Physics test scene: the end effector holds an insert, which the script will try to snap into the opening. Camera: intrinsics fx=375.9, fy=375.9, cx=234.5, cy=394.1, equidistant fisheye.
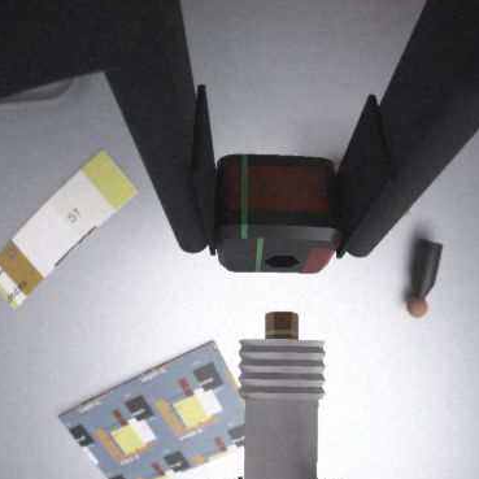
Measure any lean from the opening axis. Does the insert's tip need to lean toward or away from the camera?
It needs to lean away from the camera.
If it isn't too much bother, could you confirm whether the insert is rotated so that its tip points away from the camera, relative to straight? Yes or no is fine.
No
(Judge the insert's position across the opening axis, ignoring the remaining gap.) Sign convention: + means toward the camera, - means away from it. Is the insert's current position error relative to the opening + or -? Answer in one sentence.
The error is -.
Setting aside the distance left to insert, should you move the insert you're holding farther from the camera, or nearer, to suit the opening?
Nearer
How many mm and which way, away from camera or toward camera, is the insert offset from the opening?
1.8 mm away from the camera.
